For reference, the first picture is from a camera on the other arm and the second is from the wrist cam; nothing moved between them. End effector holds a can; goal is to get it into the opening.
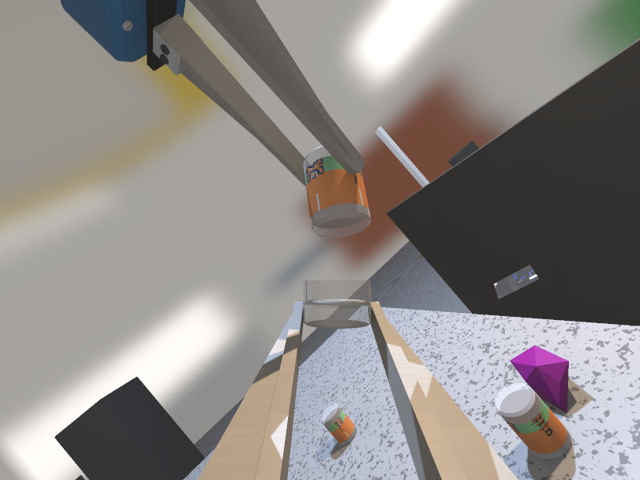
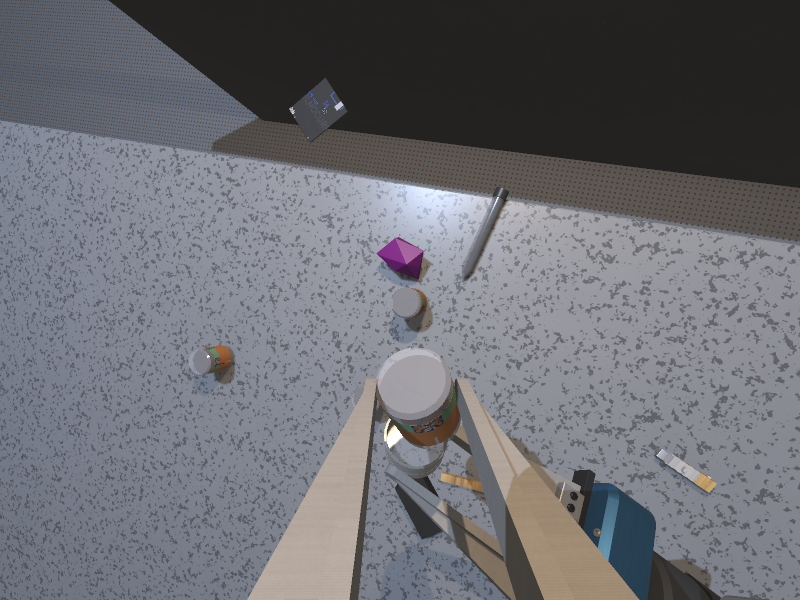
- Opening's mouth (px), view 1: [336, 280]
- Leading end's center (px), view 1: [341, 228]
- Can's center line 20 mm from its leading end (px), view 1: [336, 197]
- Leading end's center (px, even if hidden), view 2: [429, 416]
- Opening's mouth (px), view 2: [416, 435]
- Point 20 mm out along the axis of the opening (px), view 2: [417, 423]
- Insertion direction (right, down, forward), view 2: [-0.01, 0.61, 0.79]
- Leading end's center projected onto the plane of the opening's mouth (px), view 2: [425, 435]
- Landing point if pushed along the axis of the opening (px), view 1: [342, 280]

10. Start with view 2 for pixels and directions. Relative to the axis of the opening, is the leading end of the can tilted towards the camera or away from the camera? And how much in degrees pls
3 degrees away

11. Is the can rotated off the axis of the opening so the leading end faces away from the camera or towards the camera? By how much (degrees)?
3 degrees away

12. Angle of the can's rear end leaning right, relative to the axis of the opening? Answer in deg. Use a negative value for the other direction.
-13

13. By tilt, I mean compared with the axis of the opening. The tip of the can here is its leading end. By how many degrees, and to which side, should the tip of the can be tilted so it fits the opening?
13° to the left
